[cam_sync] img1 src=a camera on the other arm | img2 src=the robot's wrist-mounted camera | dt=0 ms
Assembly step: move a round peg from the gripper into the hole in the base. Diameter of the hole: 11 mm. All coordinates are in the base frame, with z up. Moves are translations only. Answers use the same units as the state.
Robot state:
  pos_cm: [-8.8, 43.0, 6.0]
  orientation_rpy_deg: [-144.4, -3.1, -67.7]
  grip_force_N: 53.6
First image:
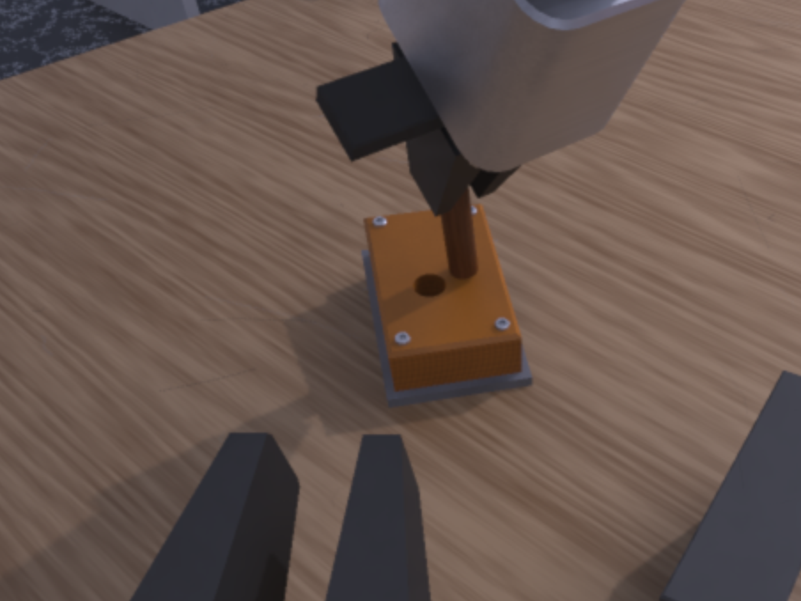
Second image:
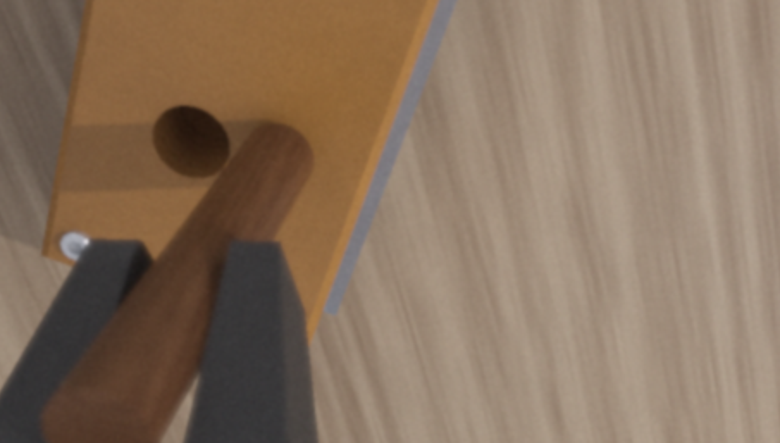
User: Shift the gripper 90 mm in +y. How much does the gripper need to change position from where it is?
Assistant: [0.0, 9.0, 0.0]
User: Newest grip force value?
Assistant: 53.6 N
